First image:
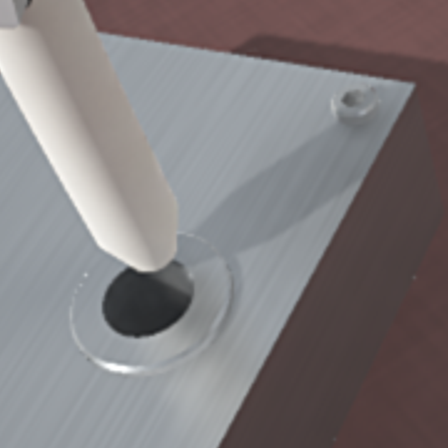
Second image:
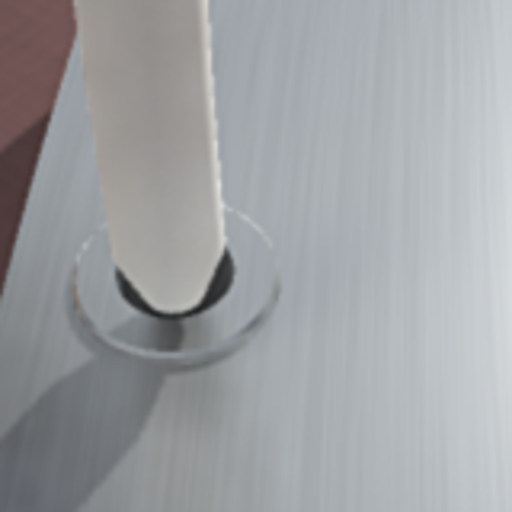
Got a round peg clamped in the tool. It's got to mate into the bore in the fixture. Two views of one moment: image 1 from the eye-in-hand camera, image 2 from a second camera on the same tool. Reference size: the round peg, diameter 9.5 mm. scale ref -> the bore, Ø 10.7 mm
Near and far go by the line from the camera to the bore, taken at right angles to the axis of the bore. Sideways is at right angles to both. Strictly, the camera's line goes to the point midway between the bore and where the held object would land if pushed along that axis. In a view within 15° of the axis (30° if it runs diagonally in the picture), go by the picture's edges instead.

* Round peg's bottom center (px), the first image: [153, 251]
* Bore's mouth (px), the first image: [147, 296]
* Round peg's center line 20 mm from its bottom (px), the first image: [85, 123]
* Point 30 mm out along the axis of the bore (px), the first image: [37, 99]
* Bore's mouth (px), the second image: [174, 272]
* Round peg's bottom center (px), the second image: [174, 288]
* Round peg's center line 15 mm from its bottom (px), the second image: [157, 159]
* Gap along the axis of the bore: 0.3 cm
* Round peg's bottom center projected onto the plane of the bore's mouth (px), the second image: [176, 308]
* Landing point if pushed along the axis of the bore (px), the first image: [161, 266]

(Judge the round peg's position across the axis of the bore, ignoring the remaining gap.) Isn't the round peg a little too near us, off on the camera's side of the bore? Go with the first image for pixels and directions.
No

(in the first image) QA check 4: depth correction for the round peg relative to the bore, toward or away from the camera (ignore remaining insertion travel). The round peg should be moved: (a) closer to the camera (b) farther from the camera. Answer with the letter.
a

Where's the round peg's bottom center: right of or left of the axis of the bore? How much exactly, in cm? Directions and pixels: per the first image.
0.3 cm right

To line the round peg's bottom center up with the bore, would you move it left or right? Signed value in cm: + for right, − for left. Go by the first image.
-0.3
